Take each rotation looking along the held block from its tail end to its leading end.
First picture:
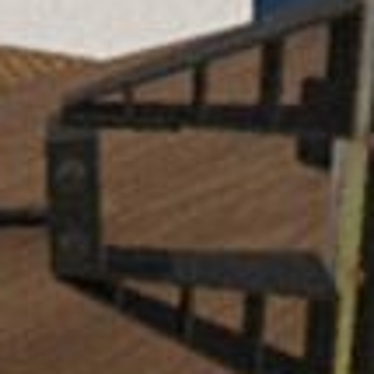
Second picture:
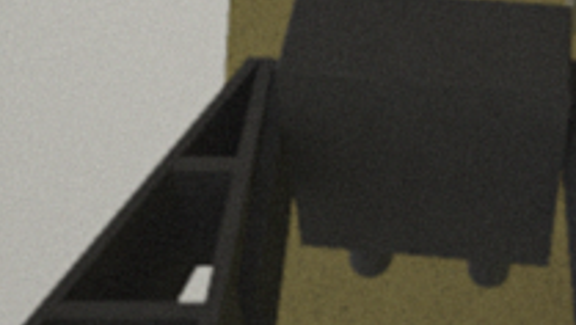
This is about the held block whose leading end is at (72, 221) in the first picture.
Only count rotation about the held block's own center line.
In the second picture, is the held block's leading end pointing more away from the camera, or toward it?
away
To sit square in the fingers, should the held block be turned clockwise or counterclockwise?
counterclockwise
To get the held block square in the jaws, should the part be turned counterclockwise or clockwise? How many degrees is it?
5 degrees counterclockwise
